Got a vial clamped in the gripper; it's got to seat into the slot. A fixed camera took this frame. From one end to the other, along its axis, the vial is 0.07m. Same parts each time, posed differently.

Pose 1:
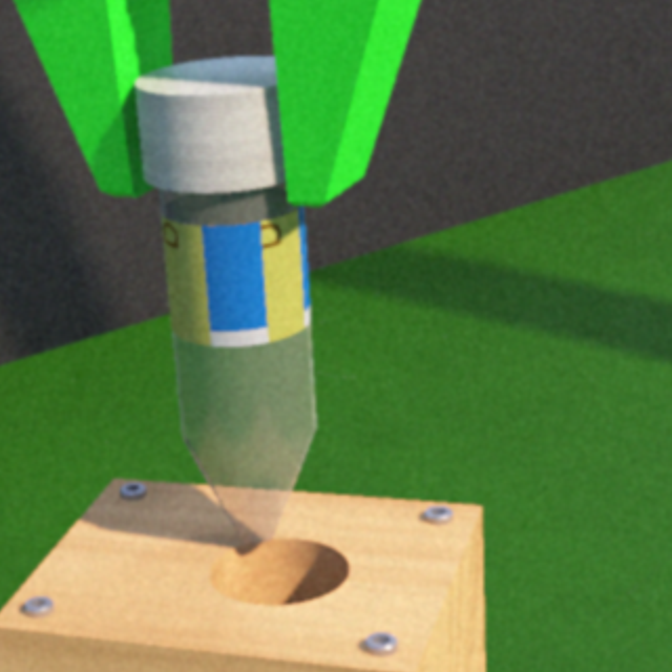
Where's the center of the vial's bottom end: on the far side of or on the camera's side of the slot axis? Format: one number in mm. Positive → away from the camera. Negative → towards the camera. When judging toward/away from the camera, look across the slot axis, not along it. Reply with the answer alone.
8.3
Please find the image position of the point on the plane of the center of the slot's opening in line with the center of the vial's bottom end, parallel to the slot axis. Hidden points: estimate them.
(257, 545)

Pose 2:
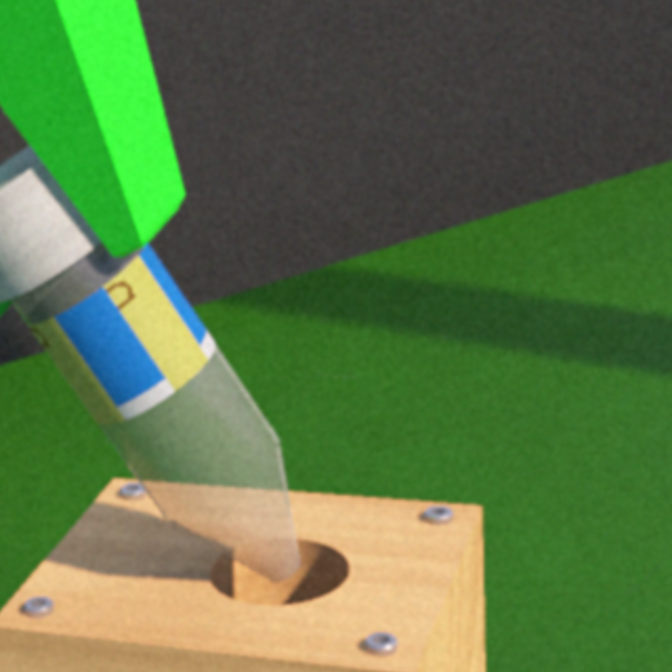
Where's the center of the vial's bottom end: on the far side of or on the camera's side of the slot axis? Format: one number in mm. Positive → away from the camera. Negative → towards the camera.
-2.9
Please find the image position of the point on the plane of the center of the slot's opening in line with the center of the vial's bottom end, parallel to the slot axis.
(286, 579)

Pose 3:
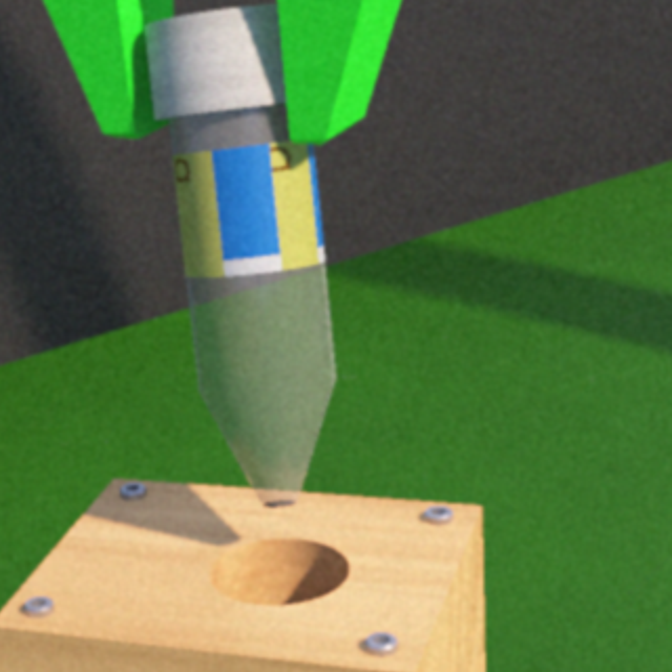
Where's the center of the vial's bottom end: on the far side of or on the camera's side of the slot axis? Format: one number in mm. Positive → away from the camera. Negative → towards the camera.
2.7
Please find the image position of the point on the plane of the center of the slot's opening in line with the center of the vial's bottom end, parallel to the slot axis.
(283, 561)

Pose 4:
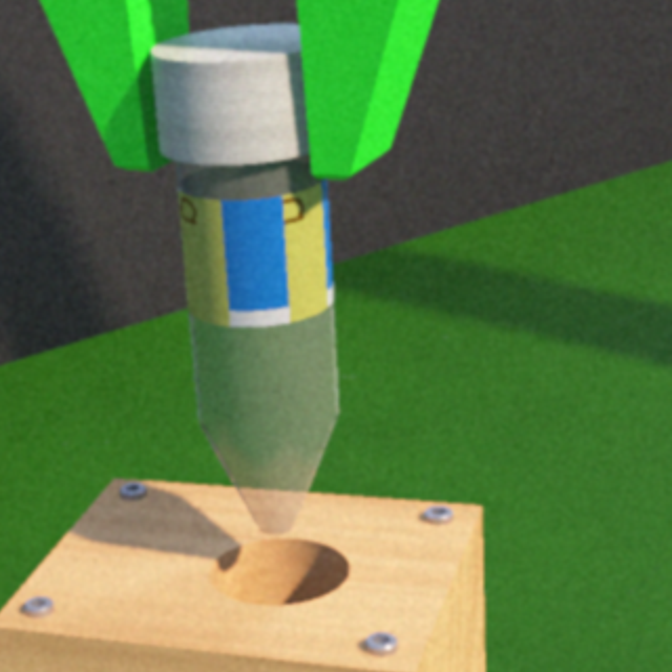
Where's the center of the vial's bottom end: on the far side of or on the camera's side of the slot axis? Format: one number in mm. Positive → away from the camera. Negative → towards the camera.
0.0
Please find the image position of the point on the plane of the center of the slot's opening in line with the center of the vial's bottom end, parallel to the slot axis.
(279, 570)

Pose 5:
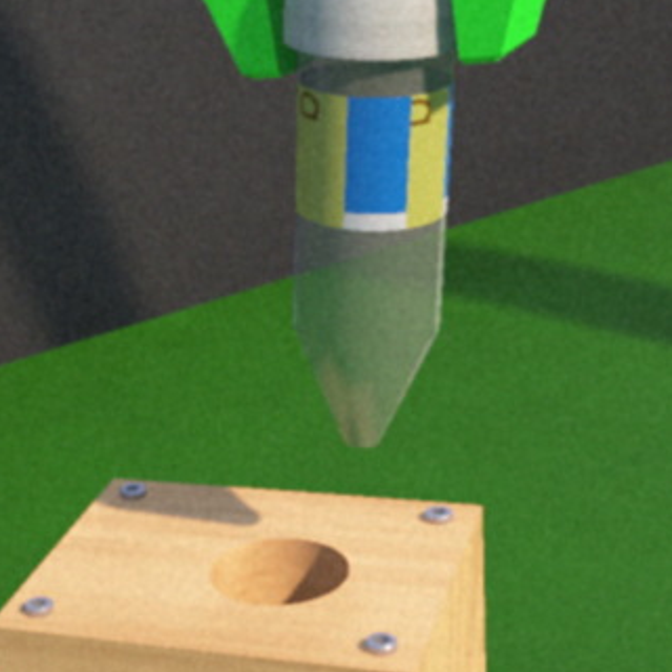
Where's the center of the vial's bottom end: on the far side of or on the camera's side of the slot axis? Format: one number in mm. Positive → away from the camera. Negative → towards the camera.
1.5
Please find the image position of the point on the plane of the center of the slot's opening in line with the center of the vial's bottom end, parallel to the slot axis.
(367, 562)

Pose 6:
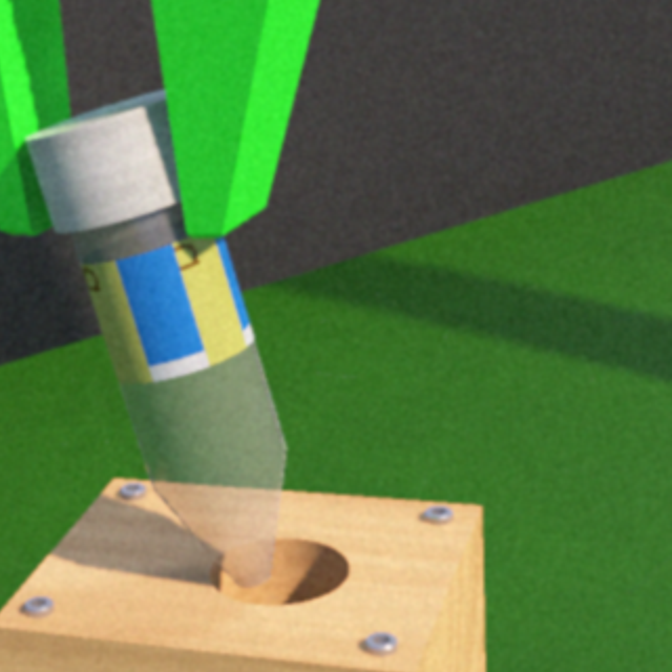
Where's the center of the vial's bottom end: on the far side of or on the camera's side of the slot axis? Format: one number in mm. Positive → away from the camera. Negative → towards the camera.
-3.9
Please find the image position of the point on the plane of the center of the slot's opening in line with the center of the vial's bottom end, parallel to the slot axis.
(254, 585)

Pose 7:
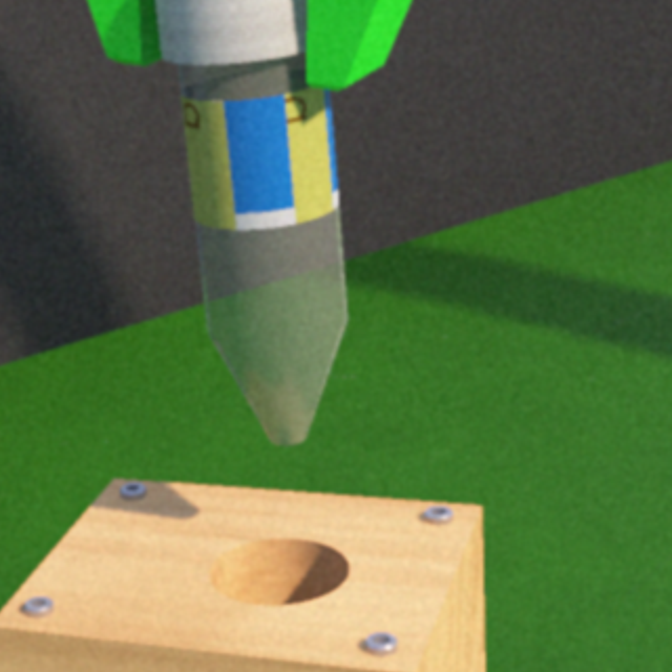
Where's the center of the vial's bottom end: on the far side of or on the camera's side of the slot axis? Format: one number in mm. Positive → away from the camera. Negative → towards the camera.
5.4
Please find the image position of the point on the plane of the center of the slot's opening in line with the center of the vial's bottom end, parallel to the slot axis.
(295, 552)

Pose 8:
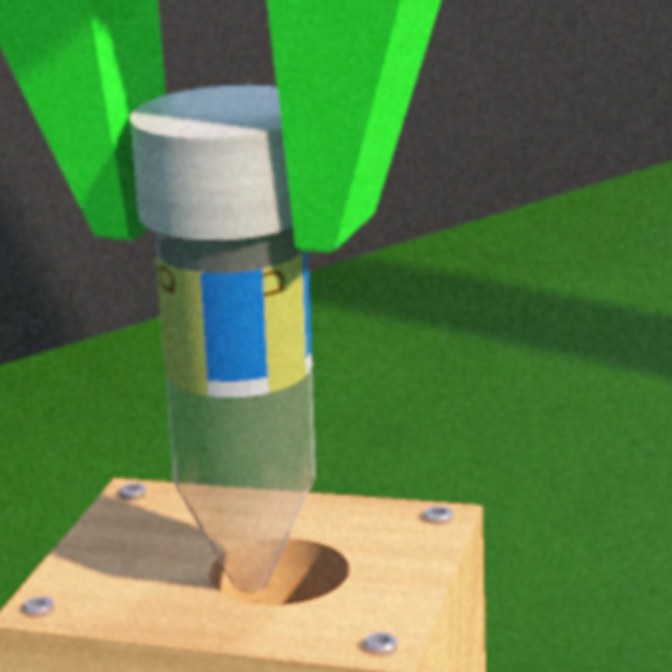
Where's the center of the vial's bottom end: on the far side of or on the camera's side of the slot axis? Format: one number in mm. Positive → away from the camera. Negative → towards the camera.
-4.0
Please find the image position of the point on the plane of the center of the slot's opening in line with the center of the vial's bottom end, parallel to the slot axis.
(250, 585)
